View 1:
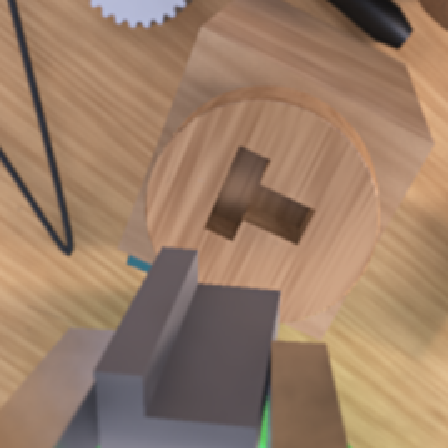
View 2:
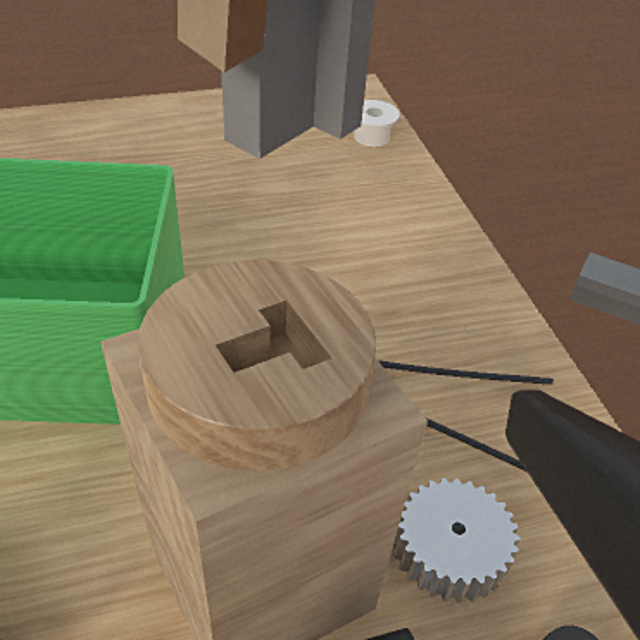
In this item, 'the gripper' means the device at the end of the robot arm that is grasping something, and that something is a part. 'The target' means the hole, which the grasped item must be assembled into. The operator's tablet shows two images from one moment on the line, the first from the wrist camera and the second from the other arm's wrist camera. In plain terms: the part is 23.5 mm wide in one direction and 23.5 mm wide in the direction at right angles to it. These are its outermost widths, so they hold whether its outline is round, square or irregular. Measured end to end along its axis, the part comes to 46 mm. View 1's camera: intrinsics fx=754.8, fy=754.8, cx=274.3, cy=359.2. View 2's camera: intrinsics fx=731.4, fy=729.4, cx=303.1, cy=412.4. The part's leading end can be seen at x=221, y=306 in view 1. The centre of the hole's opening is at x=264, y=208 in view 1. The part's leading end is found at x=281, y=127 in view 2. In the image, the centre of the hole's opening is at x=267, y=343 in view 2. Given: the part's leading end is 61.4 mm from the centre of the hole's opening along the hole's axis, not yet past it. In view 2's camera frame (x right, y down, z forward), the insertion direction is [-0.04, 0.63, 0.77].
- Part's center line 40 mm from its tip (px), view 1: x=183, y=423
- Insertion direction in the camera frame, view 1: [0.08, -0.51, 0.85]
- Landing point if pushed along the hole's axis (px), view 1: x=254, y=203

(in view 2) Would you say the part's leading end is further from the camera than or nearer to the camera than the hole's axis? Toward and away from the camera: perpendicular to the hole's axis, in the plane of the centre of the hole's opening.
Further

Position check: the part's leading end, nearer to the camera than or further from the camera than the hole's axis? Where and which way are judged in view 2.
Further
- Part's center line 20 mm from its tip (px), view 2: x=282, y=25
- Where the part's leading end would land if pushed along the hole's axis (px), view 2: x=277, y=339

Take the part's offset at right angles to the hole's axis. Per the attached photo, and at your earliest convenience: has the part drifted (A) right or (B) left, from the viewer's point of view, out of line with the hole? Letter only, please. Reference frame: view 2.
A

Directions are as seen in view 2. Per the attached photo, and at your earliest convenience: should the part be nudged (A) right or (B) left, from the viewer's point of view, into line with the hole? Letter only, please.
B

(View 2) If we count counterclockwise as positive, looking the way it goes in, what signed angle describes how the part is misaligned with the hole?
21°
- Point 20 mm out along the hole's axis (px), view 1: x=256, y=235

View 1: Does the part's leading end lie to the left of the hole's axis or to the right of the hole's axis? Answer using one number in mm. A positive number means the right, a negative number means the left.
-2.9

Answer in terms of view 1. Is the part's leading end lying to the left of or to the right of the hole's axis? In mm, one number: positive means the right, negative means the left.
-2.9
